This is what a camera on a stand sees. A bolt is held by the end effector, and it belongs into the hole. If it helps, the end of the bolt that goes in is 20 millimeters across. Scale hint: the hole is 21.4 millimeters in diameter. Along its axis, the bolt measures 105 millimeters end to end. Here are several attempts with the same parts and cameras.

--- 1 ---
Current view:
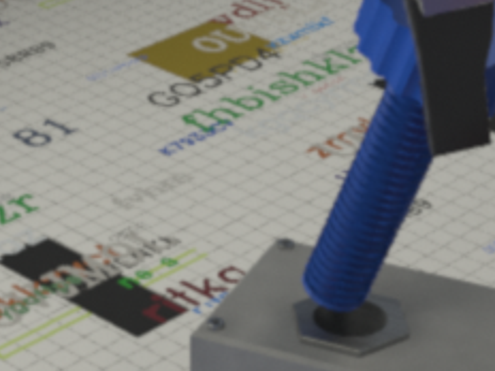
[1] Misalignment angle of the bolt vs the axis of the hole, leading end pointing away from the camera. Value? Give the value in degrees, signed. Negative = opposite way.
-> 14
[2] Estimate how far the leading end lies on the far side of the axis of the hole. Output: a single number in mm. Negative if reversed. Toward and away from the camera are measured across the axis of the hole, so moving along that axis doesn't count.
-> 8.2
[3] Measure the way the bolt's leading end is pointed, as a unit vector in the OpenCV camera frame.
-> [-0.25, 0.64, 0.72]
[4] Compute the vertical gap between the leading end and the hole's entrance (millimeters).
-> 4.8

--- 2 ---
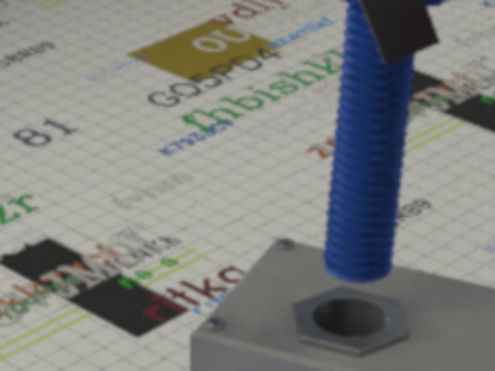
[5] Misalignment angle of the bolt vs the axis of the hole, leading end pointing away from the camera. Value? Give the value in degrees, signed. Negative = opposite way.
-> 0
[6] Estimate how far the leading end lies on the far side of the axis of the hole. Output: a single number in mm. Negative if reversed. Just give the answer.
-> 8.4
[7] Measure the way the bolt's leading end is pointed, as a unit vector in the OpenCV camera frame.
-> [-0.03, 0.83, 0.55]
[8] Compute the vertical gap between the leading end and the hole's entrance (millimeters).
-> 11.8

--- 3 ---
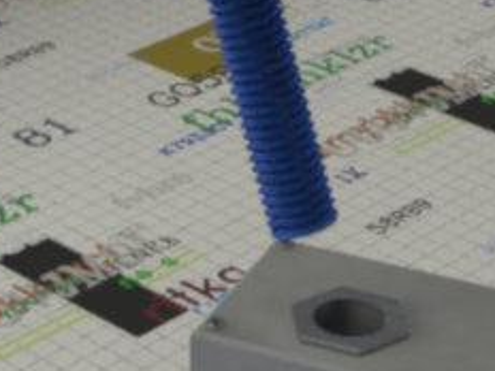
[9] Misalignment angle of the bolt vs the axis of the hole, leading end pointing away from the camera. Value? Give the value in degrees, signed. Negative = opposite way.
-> -10
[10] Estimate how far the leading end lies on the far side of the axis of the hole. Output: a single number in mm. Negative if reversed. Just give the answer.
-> -2.5
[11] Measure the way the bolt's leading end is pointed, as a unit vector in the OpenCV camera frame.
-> [0.27, 0.90, 0.35]
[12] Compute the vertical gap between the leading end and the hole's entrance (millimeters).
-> 30.2

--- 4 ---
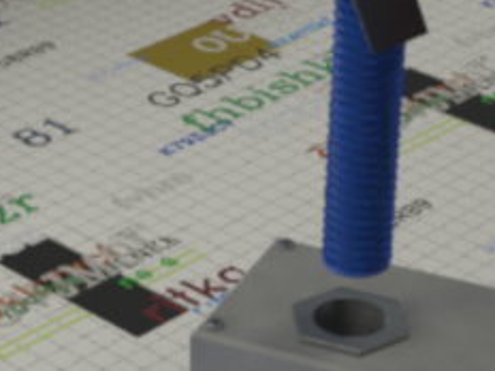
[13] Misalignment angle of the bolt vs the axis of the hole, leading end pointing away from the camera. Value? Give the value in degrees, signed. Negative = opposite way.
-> 0
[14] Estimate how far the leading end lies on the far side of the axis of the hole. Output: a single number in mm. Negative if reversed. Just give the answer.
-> 1.7
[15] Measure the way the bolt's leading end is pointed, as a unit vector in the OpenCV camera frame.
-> [0.00, 0.84, 0.54]
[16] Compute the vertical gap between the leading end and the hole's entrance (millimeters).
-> 17.3

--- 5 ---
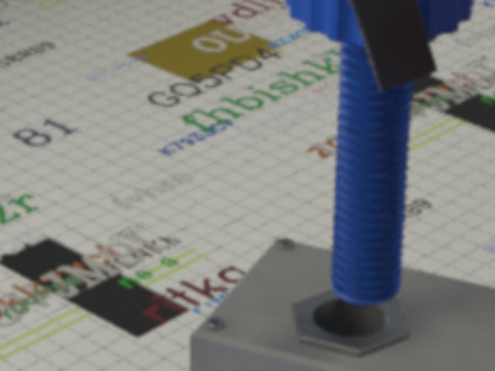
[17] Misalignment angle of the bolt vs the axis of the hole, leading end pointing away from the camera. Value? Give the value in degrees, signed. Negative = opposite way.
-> 5
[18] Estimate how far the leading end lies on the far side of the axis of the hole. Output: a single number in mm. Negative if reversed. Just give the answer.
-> 3.6
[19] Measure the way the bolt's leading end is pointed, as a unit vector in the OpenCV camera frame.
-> [0.02, 0.79, 0.61]
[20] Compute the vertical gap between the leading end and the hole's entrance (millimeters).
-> 8.2

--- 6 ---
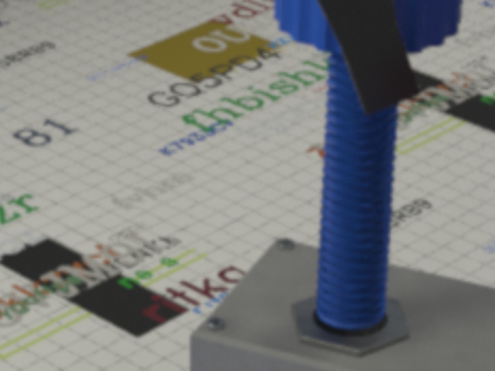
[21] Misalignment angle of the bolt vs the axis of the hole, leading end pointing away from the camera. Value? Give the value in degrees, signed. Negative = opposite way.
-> 0
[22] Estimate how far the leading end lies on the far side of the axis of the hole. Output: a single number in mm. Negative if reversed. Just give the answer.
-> 0.0
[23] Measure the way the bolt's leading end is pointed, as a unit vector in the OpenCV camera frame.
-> [0.00, 0.84, 0.54]
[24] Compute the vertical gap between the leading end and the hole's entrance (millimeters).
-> 1.6

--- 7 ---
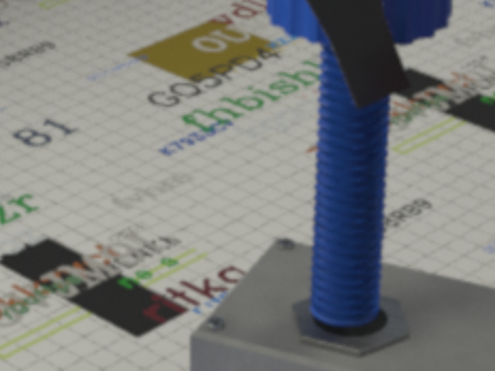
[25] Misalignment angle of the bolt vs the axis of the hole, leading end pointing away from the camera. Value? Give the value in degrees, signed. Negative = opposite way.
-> -2
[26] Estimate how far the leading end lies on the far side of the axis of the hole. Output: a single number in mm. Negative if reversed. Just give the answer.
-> 1.4
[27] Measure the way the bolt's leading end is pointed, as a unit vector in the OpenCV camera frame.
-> [0.00, 0.86, 0.52]
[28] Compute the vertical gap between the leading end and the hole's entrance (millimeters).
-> 1.4
